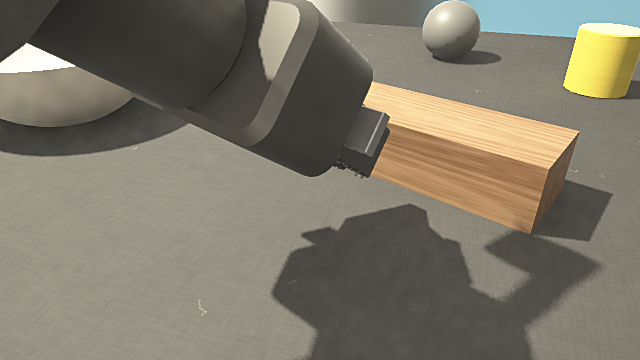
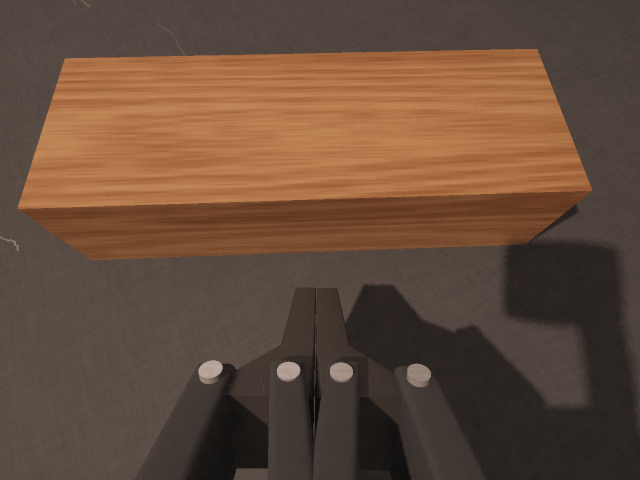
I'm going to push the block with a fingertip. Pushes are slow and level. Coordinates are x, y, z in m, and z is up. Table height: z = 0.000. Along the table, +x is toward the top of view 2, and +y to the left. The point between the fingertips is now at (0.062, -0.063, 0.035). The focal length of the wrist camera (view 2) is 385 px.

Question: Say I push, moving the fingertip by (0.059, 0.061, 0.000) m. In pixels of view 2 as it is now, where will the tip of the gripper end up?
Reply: (141, 151)

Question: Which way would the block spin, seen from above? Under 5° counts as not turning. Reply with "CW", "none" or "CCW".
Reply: CW
